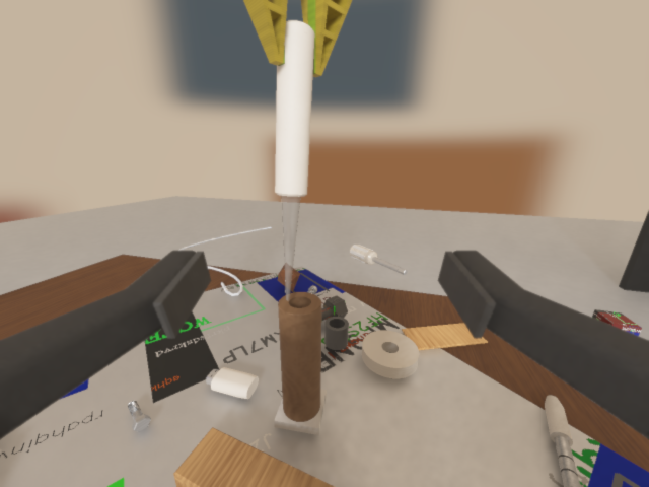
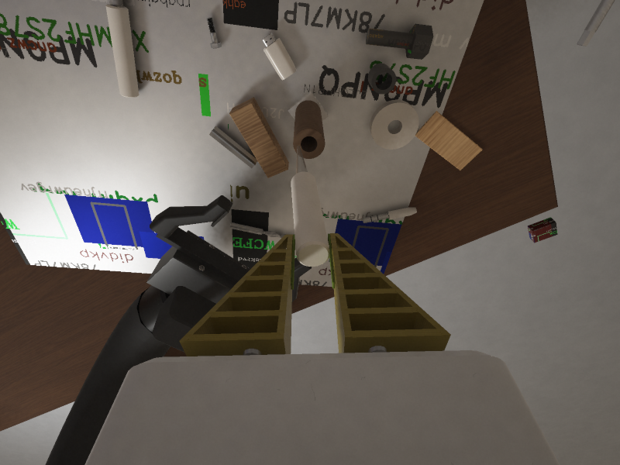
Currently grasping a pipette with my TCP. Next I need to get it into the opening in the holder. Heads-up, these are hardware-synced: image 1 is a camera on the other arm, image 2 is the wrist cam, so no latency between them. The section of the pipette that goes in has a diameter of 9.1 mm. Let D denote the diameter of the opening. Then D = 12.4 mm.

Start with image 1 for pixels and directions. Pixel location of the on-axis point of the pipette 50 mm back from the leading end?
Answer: (290, 204)
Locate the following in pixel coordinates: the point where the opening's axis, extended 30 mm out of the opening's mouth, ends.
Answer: (299, 250)
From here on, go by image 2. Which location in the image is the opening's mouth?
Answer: (309, 144)
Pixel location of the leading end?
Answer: (298, 146)
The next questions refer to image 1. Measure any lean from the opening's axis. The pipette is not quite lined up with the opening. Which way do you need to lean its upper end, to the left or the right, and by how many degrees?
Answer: To the left, 3.3°
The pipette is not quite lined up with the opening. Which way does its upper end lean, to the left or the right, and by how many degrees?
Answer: To the right, 3.3°
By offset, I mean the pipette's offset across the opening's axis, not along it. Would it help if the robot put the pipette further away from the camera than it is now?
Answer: Yes
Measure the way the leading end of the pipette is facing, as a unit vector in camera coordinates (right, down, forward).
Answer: [-0.07, 0.96, 0.26]
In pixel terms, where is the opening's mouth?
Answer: (300, 302)
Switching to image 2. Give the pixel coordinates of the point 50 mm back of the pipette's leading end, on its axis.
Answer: (302, 178)
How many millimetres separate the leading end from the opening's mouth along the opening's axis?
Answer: 4.4 mm
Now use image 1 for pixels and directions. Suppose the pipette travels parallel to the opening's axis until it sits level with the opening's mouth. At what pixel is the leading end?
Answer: (288, 307)
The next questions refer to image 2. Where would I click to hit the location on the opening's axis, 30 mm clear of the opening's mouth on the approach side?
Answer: (309, 161)
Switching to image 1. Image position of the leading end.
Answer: (287, 299)
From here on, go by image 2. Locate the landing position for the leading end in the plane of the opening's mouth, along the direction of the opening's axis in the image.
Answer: (298, 144)
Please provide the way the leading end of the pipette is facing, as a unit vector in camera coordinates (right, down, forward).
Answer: [-0.08, -0.61, 0.79]
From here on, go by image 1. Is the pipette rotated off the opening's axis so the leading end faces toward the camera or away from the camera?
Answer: toward
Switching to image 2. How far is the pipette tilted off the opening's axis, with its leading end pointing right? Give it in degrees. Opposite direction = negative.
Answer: -4.1
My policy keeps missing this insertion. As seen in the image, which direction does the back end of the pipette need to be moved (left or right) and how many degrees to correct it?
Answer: Left, 4.1 degrees
